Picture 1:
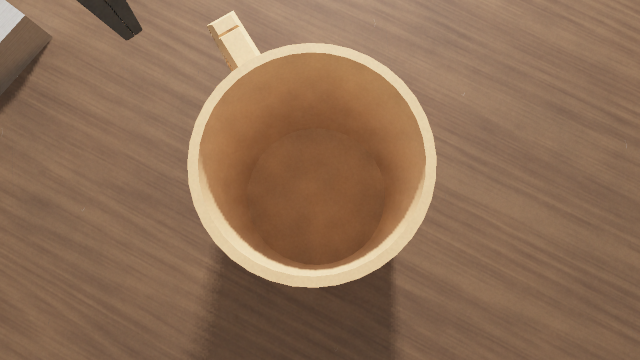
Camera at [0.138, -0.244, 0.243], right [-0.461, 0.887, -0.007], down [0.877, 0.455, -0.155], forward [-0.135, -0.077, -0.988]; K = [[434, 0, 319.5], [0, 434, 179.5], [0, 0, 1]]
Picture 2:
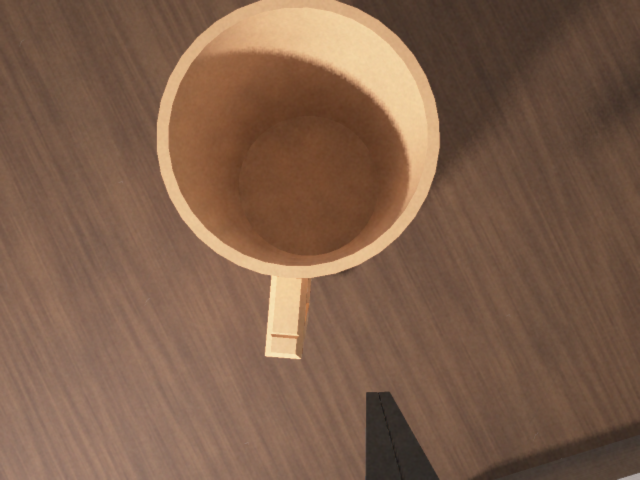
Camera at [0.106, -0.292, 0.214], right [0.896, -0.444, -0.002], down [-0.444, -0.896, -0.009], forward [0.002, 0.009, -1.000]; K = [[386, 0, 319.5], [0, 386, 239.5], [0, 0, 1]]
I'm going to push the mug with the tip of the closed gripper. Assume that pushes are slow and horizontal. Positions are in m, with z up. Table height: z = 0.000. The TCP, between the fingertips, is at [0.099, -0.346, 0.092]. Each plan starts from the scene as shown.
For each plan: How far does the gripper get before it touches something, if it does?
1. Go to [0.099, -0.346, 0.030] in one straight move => All the way
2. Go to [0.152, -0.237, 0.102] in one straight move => About 0.043 m
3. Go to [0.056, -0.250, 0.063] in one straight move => About 0.027 m
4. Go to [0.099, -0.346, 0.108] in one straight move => All the way
